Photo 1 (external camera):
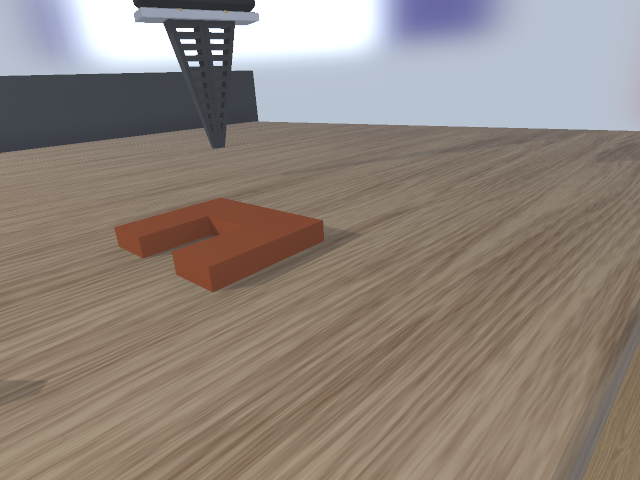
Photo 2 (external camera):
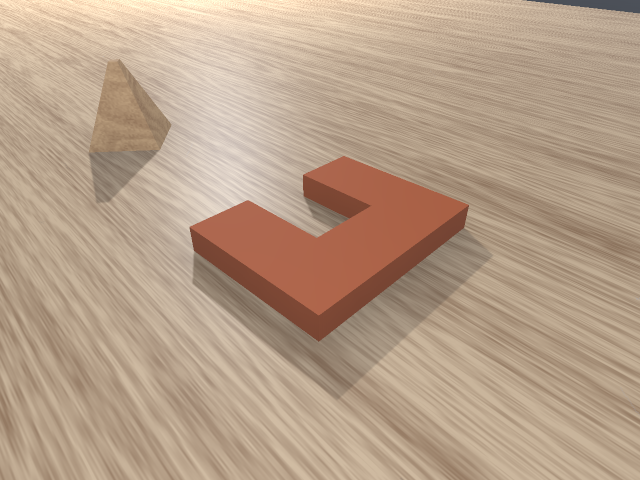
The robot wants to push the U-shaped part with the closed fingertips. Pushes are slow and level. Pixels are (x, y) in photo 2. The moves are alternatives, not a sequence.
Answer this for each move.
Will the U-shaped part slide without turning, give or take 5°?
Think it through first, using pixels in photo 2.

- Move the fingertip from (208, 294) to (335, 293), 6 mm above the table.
Center of mass: (341, 231)
Looking along the push, its line passes 37 mm right of the center of mass.
Pushing on the right turns it counterclockwise.
Answer: No

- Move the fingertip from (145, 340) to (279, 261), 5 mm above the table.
Center of mass: (341, 231)
Looking along the push, its line passes 4 mm left of the center of mass.
That leaves almost no lever to turn it.
Answer: Yes

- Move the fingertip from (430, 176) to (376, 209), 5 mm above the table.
Center of mass: (341, 231)
Looking along the push, its line passes 1 mm right of the center of mass.
That leaves almost no lever to turn it.
Answer: Yes

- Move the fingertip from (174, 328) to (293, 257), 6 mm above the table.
Center of mass: (341, 231)
The line of the push goes through the center of mass.
That leaves almost no lever to turn it.
Answer: Yes

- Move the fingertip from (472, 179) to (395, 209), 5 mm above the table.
Center of mass: (341, 231)
Looking along the push, its line passes 1 mm right of the center of mass.
That leaves almost no lever to turn it.
Answer: Yes

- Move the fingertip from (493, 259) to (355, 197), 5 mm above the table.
Center of mass: (341, 231)
Looking along the push, its line passes 25 mm right of the center of mass.
Pushing on the right turns it counterclockwise.
Answer: No

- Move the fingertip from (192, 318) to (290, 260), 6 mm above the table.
Center of mass: (341, 231)
The line of the push goes through the center of mass.
That leaves almost no lever to turn it.
Answer: Yes
